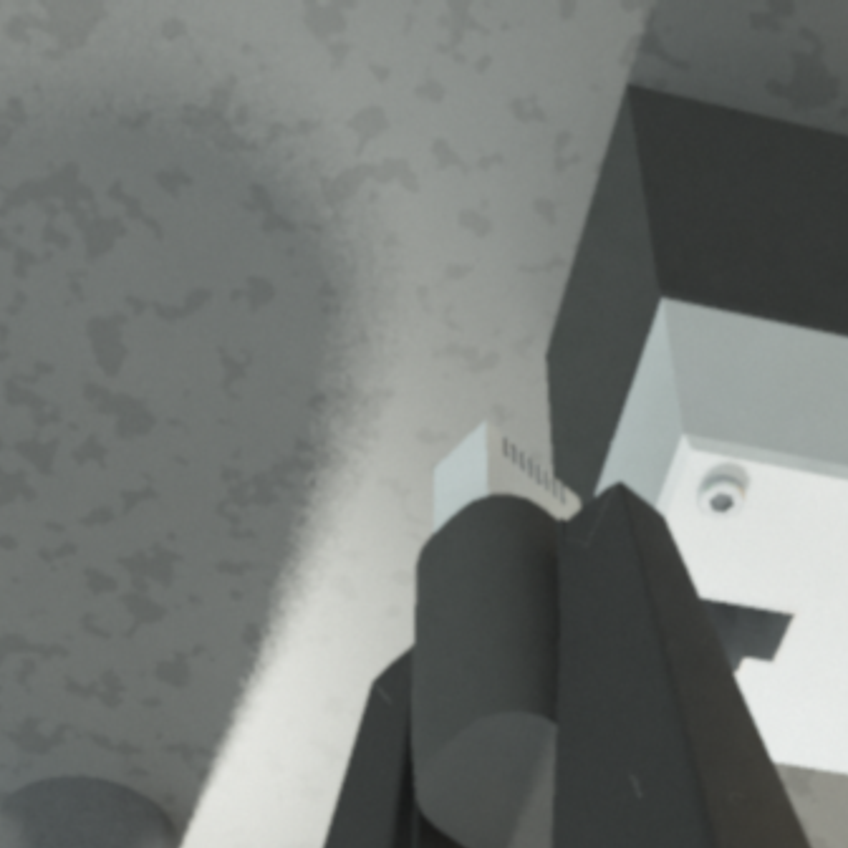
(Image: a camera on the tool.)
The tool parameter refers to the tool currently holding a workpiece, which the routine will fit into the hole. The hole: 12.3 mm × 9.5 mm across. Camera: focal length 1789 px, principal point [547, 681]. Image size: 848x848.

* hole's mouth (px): [730, 628]
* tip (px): [507, 482]
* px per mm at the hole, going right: 9.4
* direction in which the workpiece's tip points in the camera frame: [-0.04, -0.59, 0.81]
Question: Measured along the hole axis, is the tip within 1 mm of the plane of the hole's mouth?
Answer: no
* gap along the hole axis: 15 mm
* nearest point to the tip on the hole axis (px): [746, 723]
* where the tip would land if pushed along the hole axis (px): [504, 391]
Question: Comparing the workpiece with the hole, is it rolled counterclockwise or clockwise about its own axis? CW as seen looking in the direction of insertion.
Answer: clockwise
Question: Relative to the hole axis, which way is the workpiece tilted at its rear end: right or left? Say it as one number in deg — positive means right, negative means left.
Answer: 1
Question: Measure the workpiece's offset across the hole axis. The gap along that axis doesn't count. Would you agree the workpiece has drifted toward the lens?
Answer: Yes
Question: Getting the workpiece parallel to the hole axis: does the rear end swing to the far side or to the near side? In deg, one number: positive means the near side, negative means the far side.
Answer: -7
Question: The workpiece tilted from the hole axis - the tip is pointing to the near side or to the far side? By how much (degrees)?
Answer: far side, 7°
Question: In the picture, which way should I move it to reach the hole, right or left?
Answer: right
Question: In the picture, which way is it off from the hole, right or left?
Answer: left
